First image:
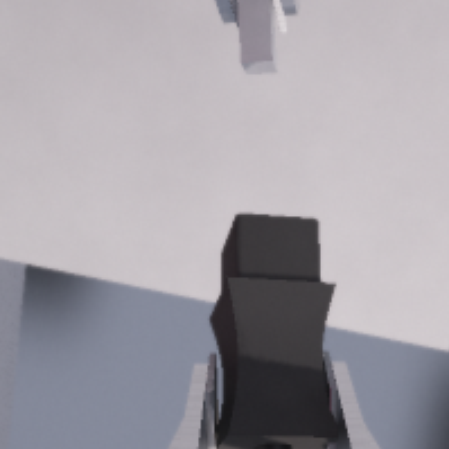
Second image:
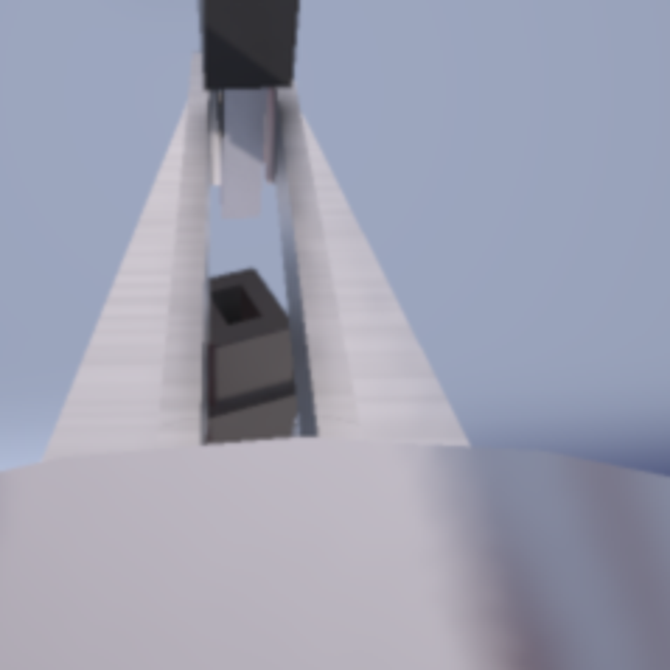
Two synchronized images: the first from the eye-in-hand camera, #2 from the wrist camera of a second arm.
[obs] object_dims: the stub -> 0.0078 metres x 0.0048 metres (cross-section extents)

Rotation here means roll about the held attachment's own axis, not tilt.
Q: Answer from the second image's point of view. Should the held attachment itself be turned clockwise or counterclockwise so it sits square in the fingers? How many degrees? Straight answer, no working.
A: 11° clockwise
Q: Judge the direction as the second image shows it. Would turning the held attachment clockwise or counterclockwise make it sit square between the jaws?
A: Clockwise
